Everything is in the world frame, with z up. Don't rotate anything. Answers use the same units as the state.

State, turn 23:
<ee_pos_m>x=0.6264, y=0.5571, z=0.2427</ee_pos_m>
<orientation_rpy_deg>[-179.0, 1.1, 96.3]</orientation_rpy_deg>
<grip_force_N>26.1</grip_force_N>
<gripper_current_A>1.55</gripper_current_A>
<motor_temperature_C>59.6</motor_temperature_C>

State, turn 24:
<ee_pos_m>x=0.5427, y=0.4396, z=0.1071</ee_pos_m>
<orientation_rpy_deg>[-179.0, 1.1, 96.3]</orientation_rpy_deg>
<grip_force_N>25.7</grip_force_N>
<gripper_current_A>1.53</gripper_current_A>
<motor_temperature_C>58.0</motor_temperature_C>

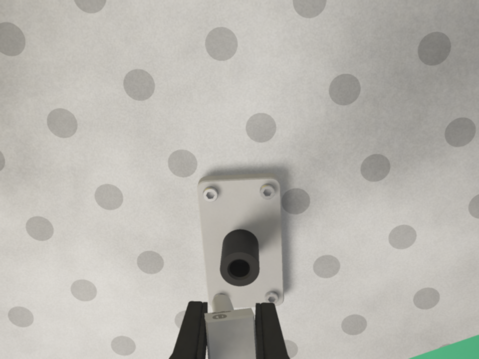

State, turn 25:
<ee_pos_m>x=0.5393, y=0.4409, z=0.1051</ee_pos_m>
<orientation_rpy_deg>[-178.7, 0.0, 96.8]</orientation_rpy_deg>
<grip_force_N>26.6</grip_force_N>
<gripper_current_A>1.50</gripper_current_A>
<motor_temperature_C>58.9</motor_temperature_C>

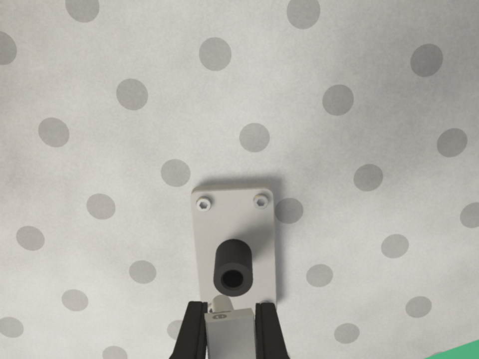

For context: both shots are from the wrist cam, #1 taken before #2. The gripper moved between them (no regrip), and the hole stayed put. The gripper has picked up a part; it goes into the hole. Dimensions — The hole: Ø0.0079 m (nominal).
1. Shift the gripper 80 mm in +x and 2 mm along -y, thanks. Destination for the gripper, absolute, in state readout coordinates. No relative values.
x=0.6193, y=0.4389, z=0.1051
